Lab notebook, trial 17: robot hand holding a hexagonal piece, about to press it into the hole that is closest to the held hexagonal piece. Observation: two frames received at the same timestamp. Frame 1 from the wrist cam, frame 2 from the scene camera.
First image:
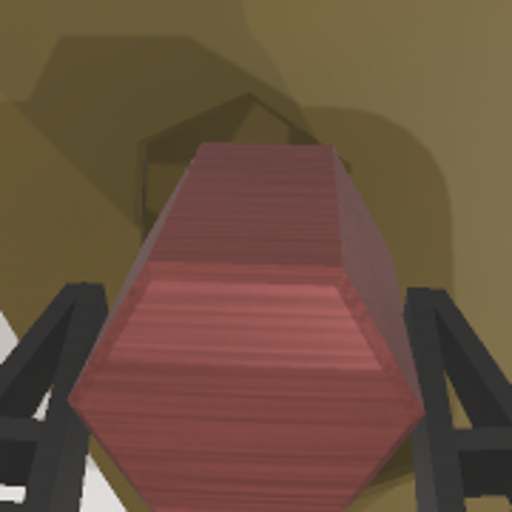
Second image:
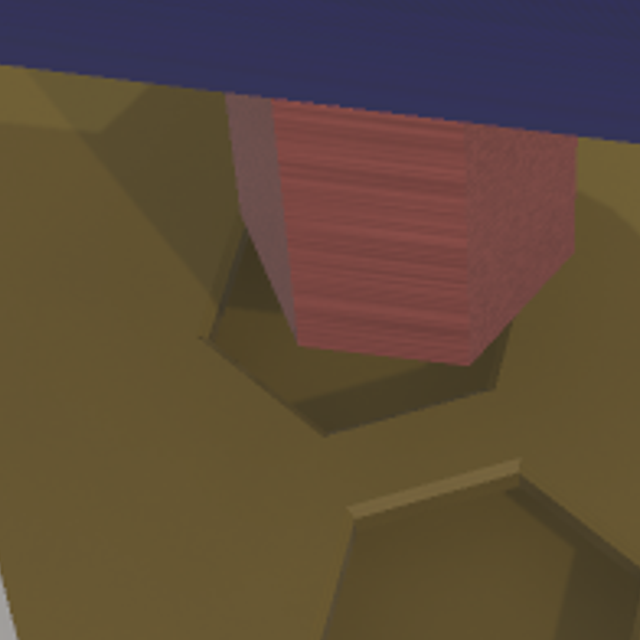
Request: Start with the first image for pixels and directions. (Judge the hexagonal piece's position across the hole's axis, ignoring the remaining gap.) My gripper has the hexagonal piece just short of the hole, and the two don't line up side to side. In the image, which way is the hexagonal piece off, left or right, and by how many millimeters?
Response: Right, 5.0 mm
